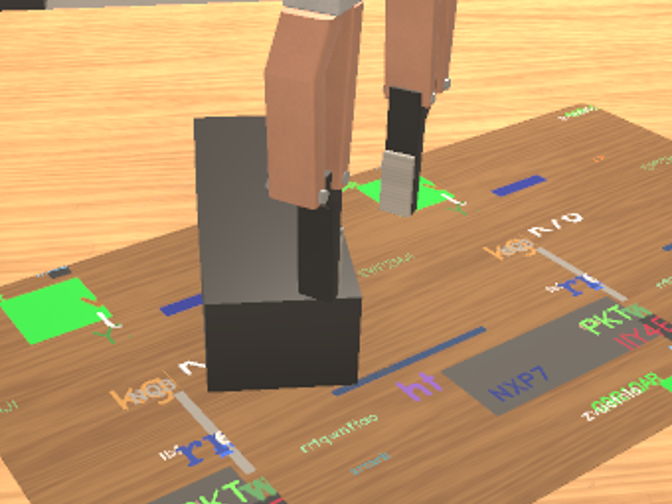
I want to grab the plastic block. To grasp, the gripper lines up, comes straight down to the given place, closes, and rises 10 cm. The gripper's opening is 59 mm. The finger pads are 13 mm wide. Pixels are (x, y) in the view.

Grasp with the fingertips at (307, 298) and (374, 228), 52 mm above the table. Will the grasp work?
No
